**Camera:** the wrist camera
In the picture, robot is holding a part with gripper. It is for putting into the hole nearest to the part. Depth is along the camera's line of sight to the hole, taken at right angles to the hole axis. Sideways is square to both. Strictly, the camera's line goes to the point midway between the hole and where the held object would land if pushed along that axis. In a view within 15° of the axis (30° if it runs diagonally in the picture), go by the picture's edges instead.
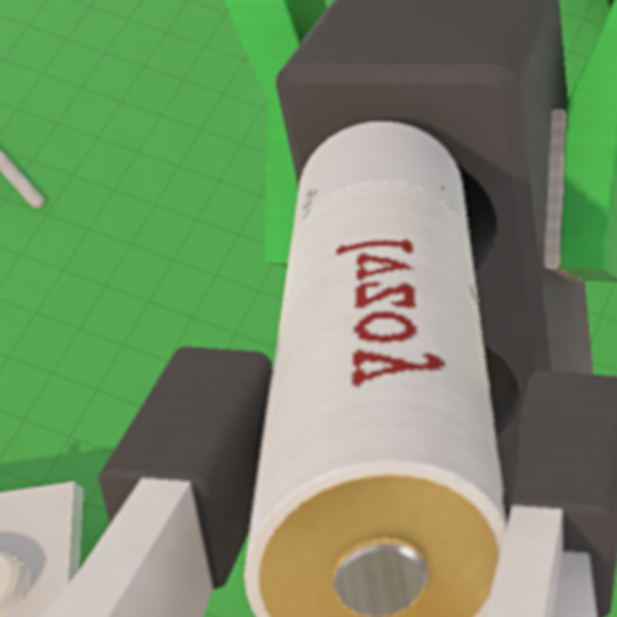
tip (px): (381, 194)
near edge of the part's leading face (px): (410, 125)
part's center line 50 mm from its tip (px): (381, 422)
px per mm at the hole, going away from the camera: 5.7
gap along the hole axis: 6.7 mm
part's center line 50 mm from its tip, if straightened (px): (234, 477)
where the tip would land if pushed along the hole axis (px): (395, 167)

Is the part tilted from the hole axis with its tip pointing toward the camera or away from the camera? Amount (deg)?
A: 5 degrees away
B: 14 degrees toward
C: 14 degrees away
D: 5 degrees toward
C

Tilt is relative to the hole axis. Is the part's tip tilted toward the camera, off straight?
No.

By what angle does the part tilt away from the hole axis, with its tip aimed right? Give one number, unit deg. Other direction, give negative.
-12

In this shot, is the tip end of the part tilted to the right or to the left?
It's tilted to the left.

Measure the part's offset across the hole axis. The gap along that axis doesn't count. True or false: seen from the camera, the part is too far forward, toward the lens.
True

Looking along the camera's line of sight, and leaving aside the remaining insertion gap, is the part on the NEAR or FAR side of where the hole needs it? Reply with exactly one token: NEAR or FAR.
NEAR

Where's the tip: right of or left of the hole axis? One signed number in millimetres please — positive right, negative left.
-6.0
